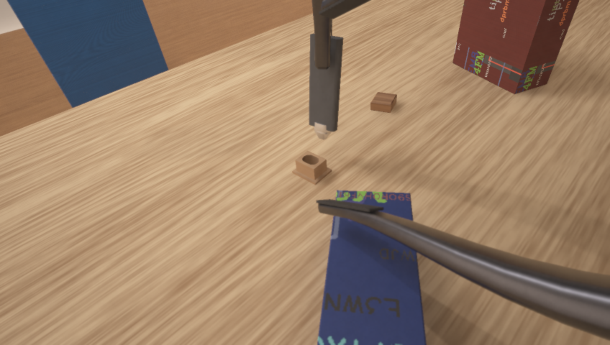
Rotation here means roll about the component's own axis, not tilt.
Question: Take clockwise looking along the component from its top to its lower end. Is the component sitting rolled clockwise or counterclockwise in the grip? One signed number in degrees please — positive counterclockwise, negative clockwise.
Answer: -28.2
